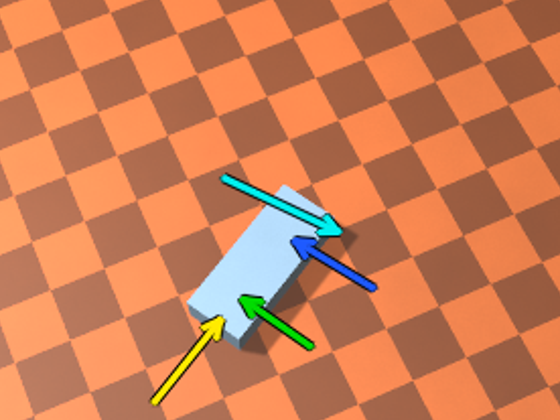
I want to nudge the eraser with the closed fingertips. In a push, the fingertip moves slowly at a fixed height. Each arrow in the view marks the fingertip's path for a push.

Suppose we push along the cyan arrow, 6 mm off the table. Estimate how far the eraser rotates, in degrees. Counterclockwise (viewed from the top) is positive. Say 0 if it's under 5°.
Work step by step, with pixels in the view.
The push goes from (224, 178) to (337, 231).
In the view, it goes mostly right.
The center of mass is at (262, 266).
The push's line passes above the center of mass.
Pushing right, above the center of mass, turns it clockwise.
Answer: -49
